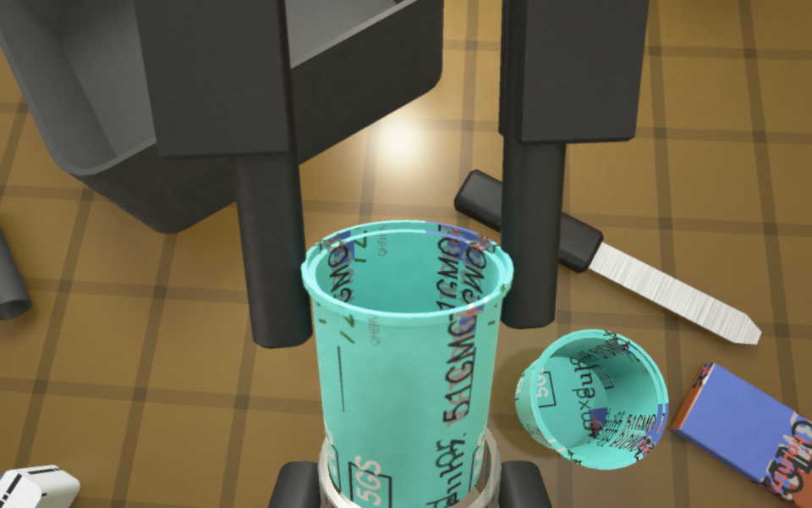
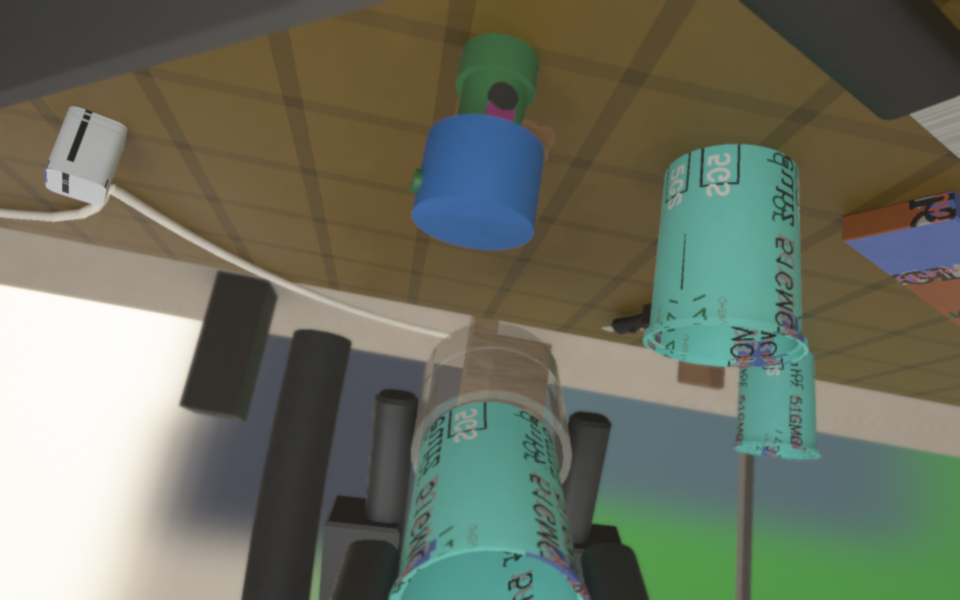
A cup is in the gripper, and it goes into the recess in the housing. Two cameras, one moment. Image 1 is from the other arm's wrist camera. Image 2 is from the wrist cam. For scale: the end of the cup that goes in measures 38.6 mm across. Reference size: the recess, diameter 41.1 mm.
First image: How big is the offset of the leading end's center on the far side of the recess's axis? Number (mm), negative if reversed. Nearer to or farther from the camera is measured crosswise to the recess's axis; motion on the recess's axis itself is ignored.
0.2

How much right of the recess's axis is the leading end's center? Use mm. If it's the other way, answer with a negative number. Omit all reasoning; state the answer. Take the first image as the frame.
-1.1

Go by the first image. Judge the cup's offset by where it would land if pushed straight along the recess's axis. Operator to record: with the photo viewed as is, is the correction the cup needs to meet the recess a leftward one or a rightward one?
Rightward

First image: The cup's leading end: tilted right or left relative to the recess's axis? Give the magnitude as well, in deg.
Left, 1°

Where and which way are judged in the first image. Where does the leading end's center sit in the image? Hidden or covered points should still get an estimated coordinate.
(405, 452)

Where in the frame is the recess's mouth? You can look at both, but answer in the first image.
(409, 454)

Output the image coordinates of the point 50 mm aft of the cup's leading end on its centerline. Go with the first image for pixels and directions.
(407, 277)

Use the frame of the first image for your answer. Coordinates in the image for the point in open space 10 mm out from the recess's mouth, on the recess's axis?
(409, 424)

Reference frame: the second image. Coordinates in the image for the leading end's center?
(487, 458)

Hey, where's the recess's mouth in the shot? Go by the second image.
(491, 458)

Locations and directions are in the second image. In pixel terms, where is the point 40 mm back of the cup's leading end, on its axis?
(488, 570)

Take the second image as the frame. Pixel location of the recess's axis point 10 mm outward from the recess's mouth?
(490, 482)

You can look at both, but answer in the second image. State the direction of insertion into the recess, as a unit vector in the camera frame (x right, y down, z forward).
[0.02, -0.43, 0.90]

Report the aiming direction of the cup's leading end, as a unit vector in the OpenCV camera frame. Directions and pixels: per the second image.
[0.00, -0.43, 0.90]

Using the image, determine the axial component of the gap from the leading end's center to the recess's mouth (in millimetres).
0.5 mm

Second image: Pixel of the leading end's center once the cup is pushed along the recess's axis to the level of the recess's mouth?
(487, 457)

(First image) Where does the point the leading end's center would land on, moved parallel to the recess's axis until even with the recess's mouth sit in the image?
(405, 453)

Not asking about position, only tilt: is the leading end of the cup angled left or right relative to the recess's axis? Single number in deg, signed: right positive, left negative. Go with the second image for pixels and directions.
-1
